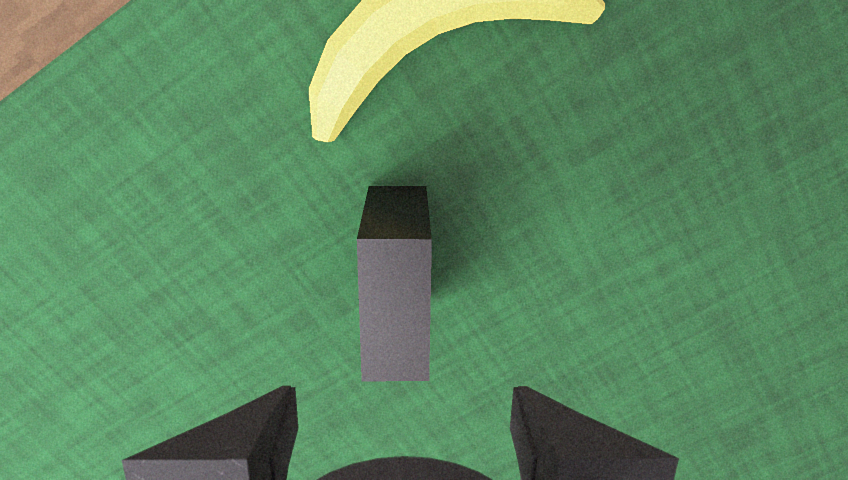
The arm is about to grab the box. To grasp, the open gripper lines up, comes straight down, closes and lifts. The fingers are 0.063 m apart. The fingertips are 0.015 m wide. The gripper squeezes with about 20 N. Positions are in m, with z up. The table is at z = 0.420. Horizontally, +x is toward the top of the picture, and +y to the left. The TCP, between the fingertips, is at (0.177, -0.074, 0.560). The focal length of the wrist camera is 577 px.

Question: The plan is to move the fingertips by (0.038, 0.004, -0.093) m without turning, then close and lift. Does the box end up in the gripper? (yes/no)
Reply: yes
